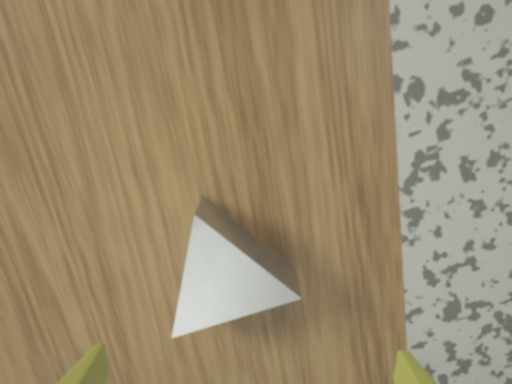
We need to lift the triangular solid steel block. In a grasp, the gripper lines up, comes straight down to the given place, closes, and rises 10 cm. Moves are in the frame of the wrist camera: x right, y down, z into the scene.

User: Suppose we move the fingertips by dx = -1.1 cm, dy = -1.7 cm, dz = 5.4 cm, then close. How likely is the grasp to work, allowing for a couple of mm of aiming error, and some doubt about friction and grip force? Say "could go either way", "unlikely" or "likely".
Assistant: could go either way

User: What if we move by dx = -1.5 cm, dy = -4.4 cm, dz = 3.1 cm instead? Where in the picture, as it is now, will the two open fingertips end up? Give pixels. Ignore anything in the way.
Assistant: [98, 224] and [333, 229]
